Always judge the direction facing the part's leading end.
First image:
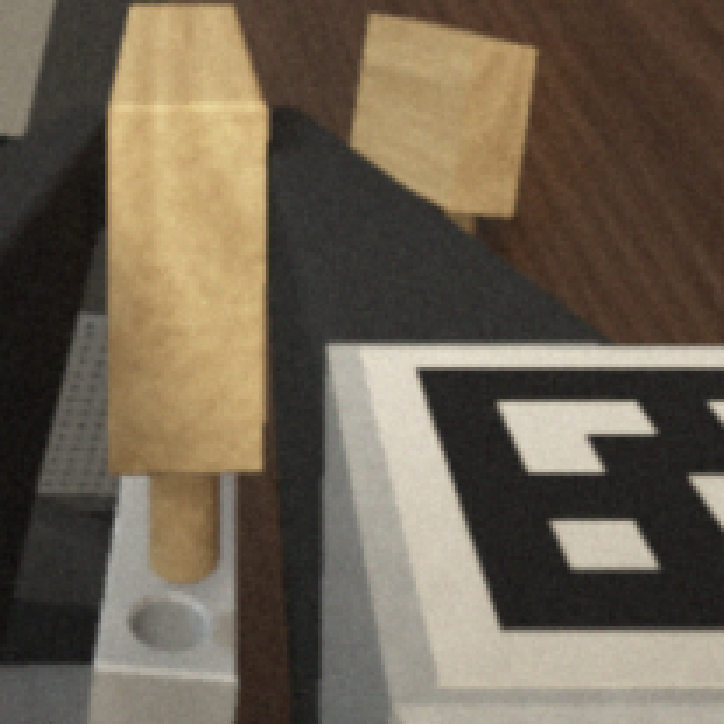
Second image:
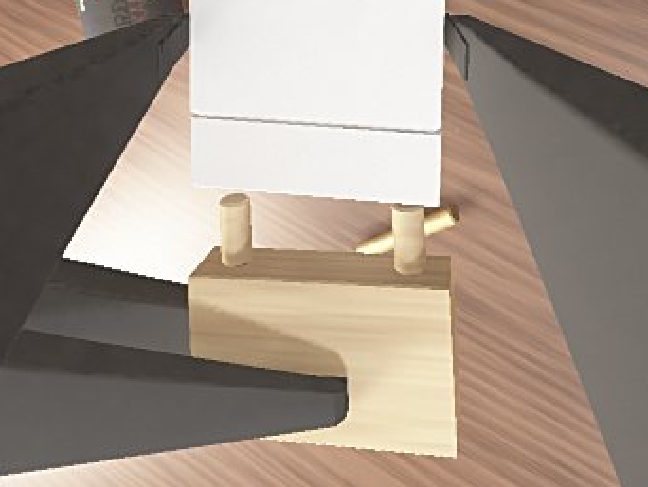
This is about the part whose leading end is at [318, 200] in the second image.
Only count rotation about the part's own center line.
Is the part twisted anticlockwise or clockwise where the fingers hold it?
Clockwise
